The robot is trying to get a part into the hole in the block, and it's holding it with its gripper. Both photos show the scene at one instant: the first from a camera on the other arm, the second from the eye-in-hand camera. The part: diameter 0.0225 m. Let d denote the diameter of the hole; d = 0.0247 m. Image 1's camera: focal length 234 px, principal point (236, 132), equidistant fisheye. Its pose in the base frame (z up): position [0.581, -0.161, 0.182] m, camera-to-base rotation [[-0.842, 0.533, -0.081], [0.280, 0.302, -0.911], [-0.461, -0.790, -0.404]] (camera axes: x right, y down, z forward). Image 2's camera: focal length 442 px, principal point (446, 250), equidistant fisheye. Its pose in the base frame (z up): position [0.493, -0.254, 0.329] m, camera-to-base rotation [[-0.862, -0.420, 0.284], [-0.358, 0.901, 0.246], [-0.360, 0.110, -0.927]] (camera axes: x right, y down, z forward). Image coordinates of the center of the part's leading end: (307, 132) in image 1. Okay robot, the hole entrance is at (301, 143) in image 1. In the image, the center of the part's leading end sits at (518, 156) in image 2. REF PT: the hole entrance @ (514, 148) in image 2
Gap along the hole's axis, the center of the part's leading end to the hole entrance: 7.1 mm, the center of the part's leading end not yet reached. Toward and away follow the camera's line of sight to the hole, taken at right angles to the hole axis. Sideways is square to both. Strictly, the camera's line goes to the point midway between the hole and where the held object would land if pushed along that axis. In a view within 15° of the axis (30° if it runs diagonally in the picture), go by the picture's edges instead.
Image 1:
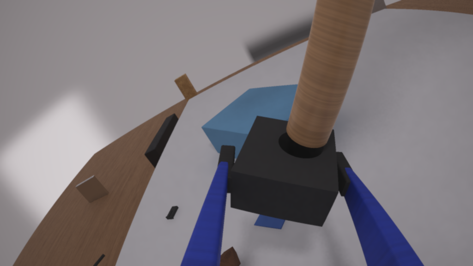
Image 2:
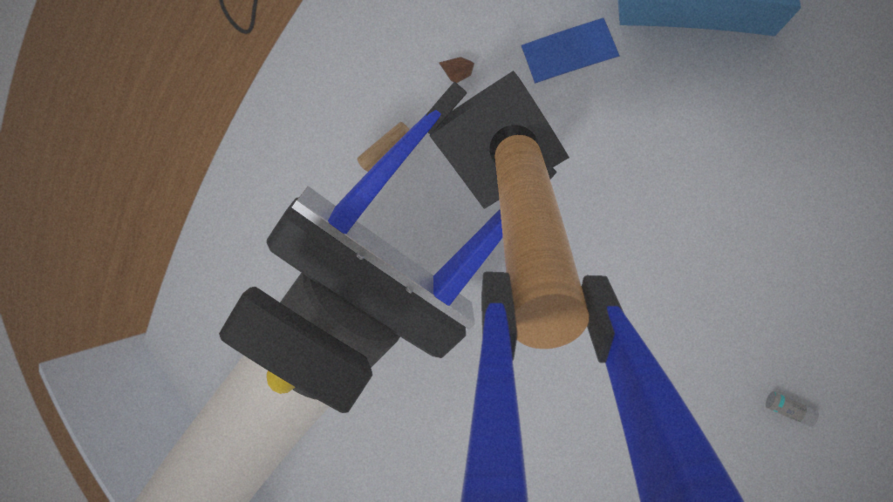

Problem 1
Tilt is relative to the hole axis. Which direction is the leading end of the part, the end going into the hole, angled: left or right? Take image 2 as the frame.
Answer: right

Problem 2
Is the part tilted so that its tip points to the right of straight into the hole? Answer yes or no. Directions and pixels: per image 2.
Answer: yes

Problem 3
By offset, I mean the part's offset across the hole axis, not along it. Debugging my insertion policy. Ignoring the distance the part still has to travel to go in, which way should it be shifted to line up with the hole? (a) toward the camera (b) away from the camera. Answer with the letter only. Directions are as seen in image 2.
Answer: a

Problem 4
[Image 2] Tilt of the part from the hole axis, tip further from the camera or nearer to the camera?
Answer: nearer

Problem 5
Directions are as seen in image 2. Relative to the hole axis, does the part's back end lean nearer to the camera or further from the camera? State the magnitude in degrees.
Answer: further, 6 degrees

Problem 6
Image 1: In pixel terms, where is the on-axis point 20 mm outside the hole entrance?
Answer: (308, 110)

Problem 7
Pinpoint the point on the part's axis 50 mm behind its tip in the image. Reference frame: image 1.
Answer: (336, 39)

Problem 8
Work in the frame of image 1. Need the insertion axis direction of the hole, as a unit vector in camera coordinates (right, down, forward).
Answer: [-0.02, 0.83, 0.56]

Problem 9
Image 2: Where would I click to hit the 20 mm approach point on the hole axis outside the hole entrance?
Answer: (518, 161)

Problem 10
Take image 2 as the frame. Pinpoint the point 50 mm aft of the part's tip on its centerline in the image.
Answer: (529, 210)

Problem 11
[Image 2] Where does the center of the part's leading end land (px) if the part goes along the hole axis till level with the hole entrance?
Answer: (516, 151)

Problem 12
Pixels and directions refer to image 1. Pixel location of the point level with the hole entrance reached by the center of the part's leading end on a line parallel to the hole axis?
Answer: (304, 144)
